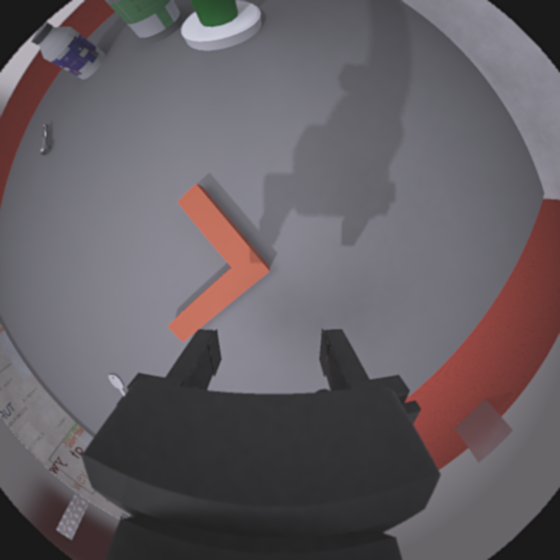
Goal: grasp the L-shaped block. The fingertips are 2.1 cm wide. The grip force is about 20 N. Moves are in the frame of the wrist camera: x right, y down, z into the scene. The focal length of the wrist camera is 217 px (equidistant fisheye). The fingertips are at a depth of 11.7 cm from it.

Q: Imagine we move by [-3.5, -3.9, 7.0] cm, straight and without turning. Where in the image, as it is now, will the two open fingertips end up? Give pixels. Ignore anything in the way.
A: [202, 278] and [265, 277]

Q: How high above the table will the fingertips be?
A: 0.9 cm

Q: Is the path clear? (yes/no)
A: no
